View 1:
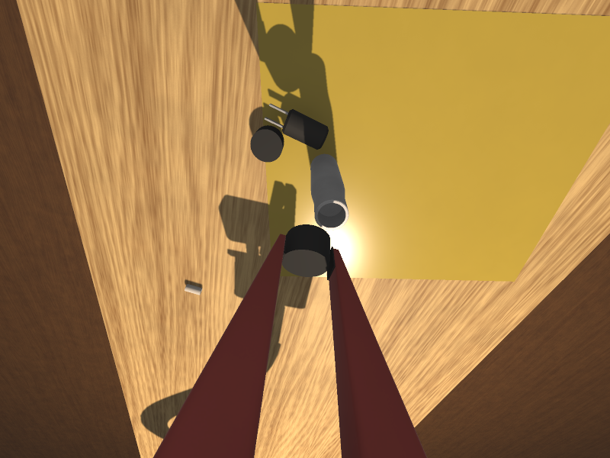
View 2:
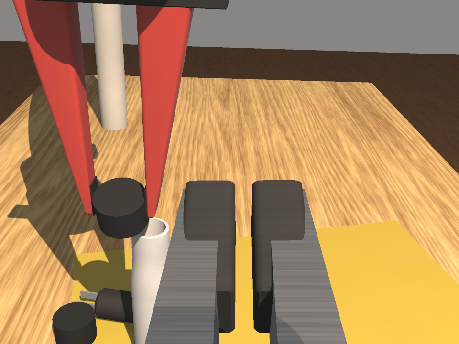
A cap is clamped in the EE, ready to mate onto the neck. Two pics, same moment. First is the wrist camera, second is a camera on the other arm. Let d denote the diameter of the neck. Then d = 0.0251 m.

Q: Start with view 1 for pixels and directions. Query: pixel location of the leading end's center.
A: (308,239)
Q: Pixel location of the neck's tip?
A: (331,215)
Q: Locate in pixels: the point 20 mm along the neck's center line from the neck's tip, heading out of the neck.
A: (333,230)
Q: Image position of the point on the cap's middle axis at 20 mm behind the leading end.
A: (305,262)
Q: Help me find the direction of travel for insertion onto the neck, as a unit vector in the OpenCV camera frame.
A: [0.00, -0.53, 0.85]
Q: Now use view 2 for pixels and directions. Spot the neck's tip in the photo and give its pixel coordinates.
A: (150,227)
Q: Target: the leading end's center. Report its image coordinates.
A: (124,219)
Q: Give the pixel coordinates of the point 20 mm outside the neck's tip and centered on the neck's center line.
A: (149,201)
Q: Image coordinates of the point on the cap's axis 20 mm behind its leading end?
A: (119,197)
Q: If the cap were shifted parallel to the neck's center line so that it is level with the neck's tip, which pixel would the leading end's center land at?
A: (125,239)
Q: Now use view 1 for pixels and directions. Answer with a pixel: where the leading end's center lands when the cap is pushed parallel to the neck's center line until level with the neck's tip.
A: (308,228)
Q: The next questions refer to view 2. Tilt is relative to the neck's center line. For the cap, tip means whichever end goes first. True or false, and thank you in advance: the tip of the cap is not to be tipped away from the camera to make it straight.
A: True
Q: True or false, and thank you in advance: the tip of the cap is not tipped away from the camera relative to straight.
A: False
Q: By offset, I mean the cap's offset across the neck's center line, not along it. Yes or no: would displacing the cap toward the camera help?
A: No
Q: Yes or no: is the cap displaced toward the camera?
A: Yes
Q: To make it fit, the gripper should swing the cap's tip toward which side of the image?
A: Left
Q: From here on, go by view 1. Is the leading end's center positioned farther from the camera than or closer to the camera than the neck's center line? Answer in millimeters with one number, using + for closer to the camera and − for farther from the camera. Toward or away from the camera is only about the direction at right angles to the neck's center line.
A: -9
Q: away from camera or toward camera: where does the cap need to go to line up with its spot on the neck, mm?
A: toward camera, 9 mm
